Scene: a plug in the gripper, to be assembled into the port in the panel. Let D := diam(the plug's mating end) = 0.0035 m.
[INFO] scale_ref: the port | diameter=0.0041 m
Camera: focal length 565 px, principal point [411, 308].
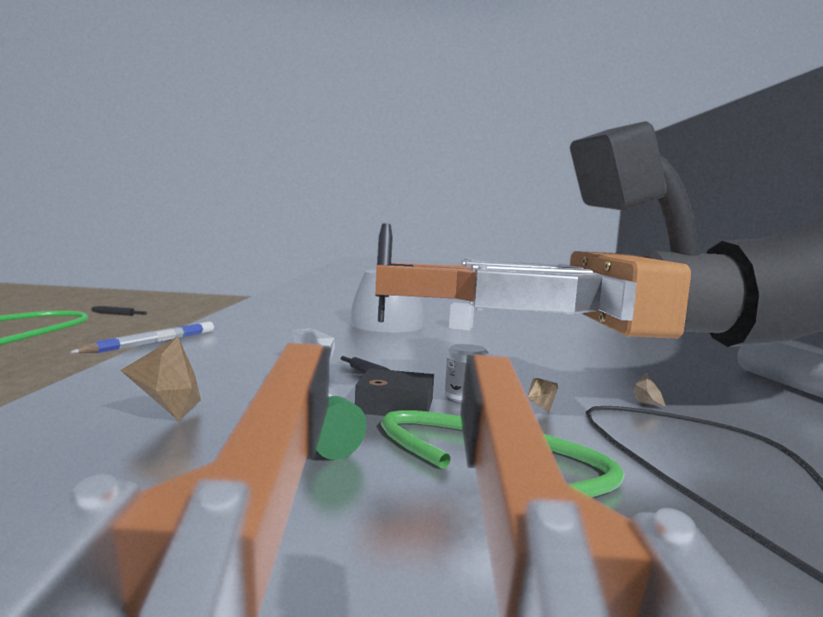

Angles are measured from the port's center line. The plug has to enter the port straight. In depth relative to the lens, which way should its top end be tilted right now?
Toward the lens

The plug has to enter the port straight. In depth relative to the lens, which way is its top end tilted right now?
Away from the lens

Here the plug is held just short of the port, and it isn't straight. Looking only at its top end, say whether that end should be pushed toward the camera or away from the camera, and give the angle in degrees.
Toward the camera, 18°
